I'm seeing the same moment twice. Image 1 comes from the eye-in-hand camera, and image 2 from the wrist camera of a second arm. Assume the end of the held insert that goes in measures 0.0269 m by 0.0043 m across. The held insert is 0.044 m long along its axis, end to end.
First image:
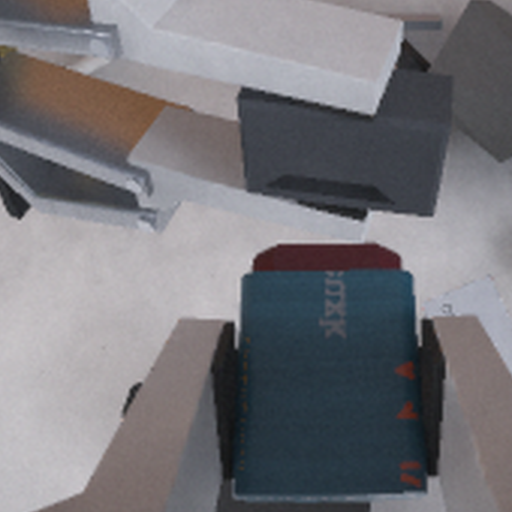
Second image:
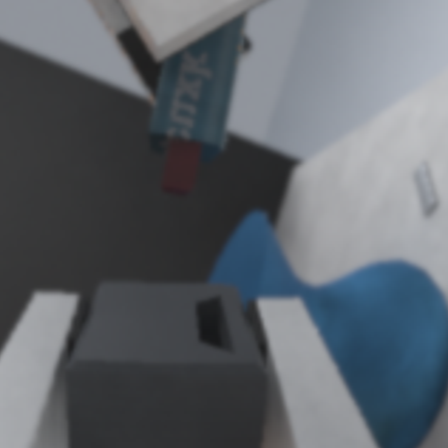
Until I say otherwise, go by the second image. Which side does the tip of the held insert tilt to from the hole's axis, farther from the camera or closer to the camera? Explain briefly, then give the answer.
If it were straight, the held insert would be seen about 82° from end-on
It's seen about 92° from end-on
Its rear end leans 92 - 82 = 10° farther from the camera, so its tip points closer to the camera
So: Closer

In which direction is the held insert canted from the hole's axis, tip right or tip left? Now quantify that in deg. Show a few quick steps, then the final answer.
Tip at (174, 191)
20 mm back along its center line: (199, 68)
If it were straight, that would be at (177, 62)
The difference has a component of 21.6 px right
At about 6.34 px/mm, that's 21.6 / 6.34 = 3.4 mm
Its rear end leans asin(3.4 / 20) = 10° that way, so its tip points left
So: Left, 10°

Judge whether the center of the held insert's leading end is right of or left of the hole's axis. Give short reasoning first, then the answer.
Tip at (174, 191), hole at (211, 320)
Gap along the axis ≈ 20.2 mm
Pushed straight in, it lands at (171, 314)
Its miss has a component of 40.4 px left
Scale that way ≈ 6.29 px/mm
Offset = 40.4 / 6.29 = 6.4 mm
So: Left

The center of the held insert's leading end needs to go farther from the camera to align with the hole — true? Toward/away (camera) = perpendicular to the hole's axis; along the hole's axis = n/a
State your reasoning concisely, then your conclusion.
The second image: tip at (174, 191), hole at (211, 320)
The first image: tip at (327, 249), hole at (329, 188)
Let g be the gap along the axis, d the offset away from the second image's camera, and s the offset to the right in the second image
s ≈ -6.4 mm
In the second image it looks 19.9 mm out along the axis: 0.94 g + 0.33 d + 0.01 s = 19.9
In the first image it looks 2.0 mm across the axis (right is positive): 1.0 d + 0.1 s = 2.0
Solving: g = 20.3 mm, d = 2.6 mm
So: No
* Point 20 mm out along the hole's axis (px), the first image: (311, 266)
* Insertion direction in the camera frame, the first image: [0.16, -0.66, 0.74]
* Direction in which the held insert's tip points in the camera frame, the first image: [-0.01, -0.79, 0.61]
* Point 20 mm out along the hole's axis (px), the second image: (216, 196)
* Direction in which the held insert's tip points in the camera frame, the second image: [-0.20, 0.97, -0.16]
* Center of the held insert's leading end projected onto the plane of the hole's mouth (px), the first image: (344, 168)

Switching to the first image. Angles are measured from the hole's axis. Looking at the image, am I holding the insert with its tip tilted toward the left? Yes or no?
Yes

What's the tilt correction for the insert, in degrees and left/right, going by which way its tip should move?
11° right
